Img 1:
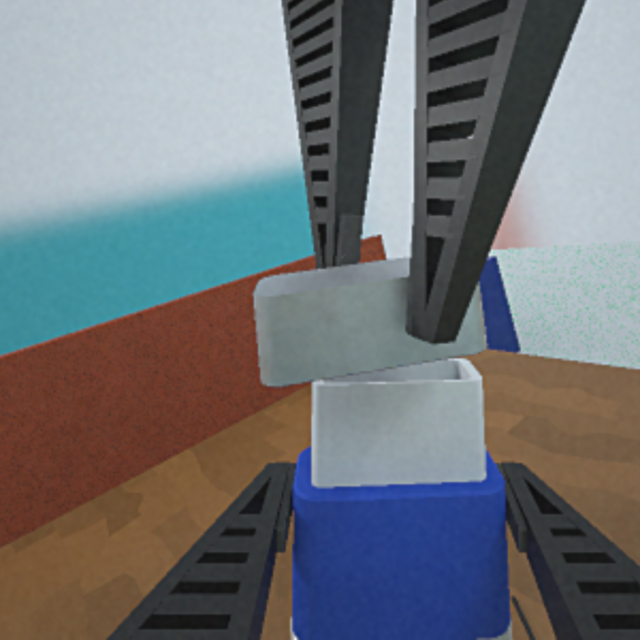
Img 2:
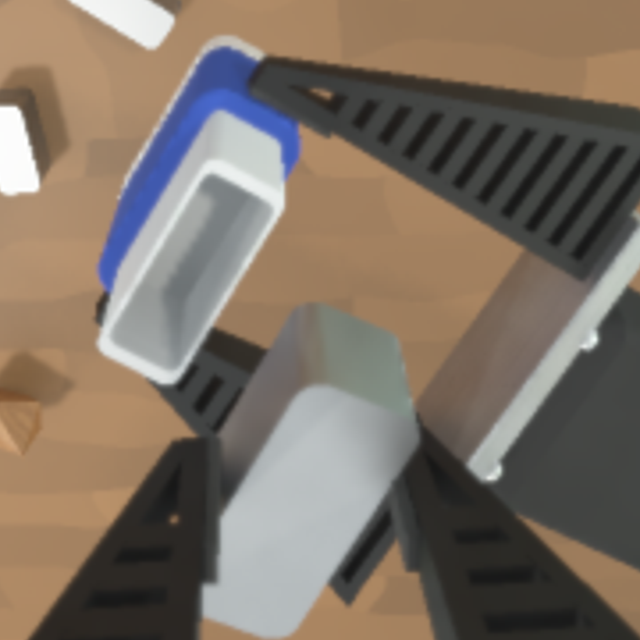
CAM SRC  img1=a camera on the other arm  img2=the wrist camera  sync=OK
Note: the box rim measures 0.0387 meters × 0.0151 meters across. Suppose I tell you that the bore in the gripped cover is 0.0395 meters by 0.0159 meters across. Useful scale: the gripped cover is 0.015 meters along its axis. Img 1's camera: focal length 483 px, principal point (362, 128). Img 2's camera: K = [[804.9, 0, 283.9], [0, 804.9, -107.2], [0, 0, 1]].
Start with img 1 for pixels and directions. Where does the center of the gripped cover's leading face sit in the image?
(372, 352)
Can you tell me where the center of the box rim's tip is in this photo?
(395, 370)
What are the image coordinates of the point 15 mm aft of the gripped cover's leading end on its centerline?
(364, 273)
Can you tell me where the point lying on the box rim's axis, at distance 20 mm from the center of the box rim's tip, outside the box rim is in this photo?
(393, 283)
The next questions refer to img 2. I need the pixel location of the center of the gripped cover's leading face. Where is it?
(291, 420)
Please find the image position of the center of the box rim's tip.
(191, 273)
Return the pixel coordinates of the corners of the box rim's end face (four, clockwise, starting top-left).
(210, 154), (290, 197), (172, 389), (93, 348)
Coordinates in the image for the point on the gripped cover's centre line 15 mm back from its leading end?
(295, 515)
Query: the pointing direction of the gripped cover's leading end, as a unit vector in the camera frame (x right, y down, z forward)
[-0.03, -0.23, 0.97]
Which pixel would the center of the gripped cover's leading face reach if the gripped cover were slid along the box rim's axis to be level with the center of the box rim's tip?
(288, 368)
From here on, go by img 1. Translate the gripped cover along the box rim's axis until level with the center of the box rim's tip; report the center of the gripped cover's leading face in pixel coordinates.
(373, 414)
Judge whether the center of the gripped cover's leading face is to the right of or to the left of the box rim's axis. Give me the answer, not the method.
Left
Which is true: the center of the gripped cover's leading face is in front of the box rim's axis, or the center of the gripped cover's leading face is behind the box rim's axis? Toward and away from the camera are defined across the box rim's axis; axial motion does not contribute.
In front
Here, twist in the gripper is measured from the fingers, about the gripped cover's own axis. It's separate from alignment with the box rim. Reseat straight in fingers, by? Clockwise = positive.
-27°
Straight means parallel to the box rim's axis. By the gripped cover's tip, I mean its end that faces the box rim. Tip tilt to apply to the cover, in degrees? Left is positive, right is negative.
+6°
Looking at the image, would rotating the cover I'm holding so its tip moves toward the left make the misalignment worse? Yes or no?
No
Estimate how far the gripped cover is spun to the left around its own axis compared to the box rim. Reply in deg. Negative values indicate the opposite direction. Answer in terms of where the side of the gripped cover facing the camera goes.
-4
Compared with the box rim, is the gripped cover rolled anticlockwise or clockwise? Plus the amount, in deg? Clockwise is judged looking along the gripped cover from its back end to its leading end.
Anticlockwise, 4°
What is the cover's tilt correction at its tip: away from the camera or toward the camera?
The tip needs 3° toward the camera.
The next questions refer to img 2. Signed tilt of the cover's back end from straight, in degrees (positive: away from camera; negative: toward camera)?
+7°
